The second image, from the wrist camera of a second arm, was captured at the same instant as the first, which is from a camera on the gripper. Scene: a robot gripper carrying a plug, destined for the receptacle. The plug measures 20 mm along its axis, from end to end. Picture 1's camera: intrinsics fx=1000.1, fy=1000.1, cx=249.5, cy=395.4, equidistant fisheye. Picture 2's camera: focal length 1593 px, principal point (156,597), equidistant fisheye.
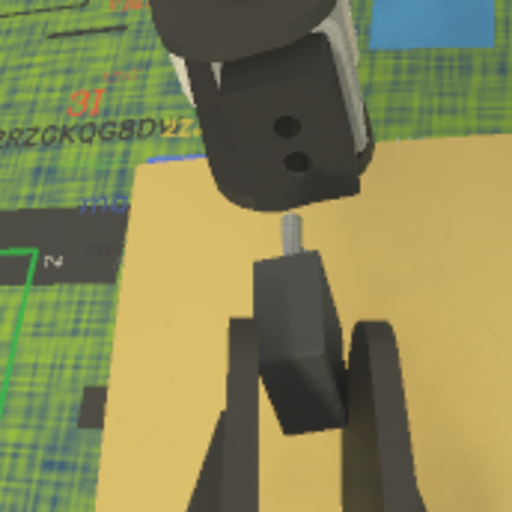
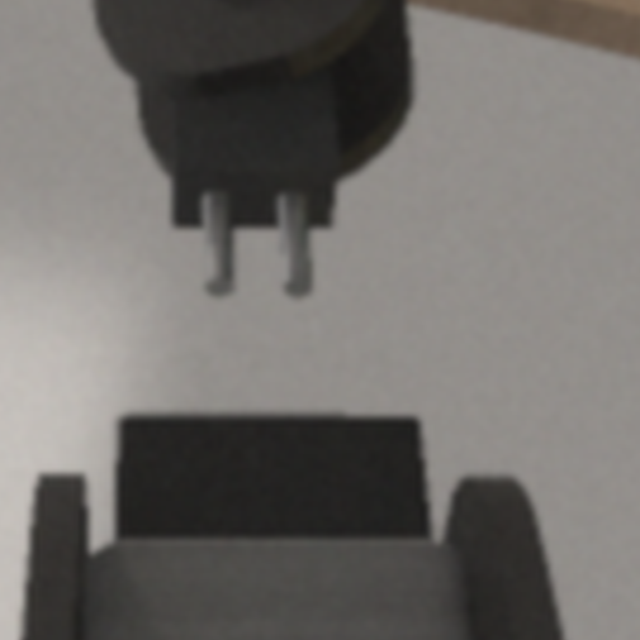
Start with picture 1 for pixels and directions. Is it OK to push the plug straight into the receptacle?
Yes. It's lined up and straight, so guide it straight in.
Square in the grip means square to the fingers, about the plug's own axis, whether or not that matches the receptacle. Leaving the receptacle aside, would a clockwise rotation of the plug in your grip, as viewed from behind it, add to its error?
No
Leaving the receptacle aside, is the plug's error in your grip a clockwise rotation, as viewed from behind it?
No
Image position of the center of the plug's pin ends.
(297,238)
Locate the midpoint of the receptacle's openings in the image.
(292,146)
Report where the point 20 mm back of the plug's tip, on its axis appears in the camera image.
(303,395)
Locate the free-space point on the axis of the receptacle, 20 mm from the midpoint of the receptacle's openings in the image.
(297,274)
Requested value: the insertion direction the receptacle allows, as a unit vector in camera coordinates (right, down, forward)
[0.01, -0.79, 0.62]
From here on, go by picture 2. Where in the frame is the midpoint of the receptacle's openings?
(264,475)
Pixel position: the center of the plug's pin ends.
(259,287)
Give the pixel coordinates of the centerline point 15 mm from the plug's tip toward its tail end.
(250,128)
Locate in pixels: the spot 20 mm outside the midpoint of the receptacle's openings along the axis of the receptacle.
(252,227)
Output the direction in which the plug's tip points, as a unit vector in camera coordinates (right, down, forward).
[0.00, 0.87, -0.50]
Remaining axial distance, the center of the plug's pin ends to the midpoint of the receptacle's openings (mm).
15 mm
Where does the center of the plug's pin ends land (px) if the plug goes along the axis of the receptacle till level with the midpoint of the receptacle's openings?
(268,476)
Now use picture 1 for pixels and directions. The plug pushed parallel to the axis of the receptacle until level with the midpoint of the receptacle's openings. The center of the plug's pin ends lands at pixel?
(293,148)
